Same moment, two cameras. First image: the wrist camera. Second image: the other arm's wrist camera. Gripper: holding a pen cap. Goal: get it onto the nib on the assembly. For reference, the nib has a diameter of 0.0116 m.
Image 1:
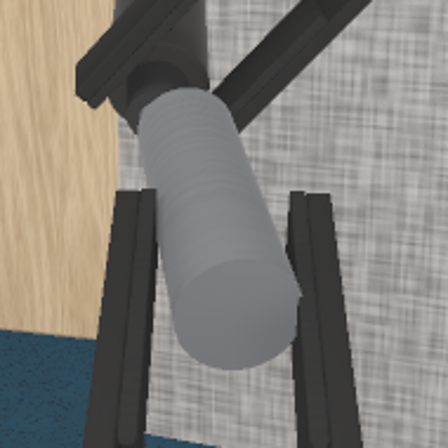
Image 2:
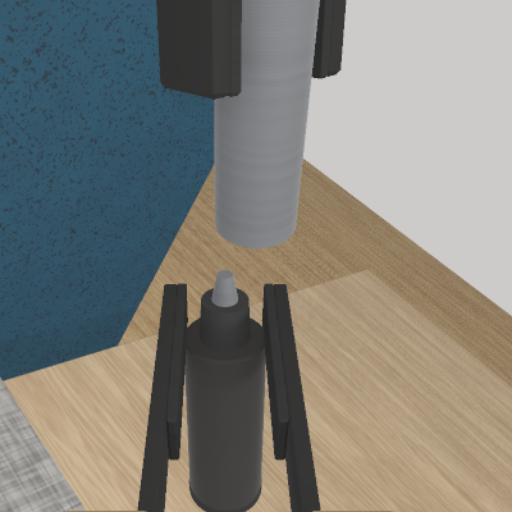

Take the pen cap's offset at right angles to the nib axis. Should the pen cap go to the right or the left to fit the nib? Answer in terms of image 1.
It should go to the left.

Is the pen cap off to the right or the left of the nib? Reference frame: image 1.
It's off to the right.

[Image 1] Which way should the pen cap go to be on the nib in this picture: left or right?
left

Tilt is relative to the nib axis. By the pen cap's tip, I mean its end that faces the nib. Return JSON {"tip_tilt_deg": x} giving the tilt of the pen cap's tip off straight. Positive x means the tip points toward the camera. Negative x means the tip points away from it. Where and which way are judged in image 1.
{"tip_tilt_deg": -8}

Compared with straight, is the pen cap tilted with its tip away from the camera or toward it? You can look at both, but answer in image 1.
It's tilted with its tip away from the camera.

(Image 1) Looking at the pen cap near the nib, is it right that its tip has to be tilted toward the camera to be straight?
Yes

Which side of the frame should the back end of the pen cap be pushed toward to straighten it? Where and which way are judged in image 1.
Left

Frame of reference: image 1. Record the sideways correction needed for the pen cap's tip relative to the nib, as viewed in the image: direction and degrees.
Right, 7°

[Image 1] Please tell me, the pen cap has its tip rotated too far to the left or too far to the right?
Too far to the left.

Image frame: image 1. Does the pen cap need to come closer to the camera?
No.

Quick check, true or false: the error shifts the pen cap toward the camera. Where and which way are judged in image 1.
True
